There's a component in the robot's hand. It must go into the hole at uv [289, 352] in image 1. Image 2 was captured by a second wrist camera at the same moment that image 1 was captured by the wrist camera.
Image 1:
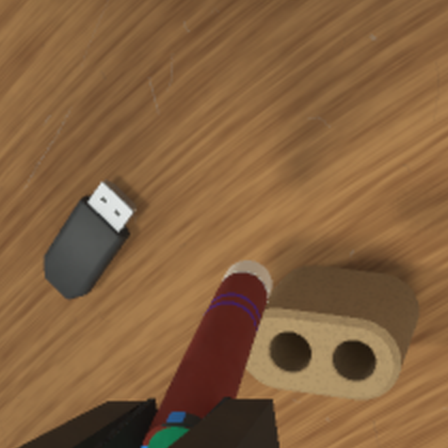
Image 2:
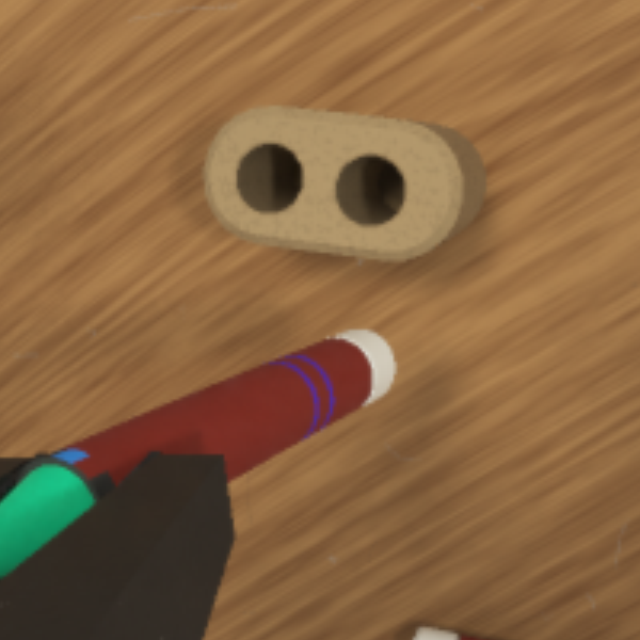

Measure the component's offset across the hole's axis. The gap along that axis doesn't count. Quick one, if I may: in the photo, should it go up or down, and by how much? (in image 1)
Down, 25.4 mm
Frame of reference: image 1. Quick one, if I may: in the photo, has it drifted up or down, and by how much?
Up, 25.4 mm
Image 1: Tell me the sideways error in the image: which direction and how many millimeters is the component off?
Left, 1.6 mm
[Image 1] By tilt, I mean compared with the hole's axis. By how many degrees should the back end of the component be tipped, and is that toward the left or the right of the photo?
11°, toward the left.
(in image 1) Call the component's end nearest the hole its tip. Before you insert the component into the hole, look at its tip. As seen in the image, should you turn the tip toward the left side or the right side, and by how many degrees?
The right side, 11 degrees
